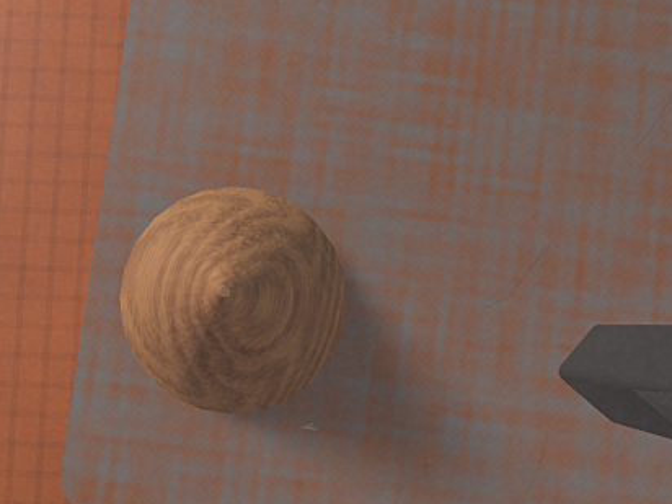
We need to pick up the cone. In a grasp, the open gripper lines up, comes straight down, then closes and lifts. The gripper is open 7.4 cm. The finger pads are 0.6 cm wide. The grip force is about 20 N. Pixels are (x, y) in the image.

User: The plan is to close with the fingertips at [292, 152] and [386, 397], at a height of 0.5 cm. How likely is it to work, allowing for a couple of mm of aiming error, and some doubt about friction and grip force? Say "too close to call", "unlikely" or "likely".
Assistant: unlikely
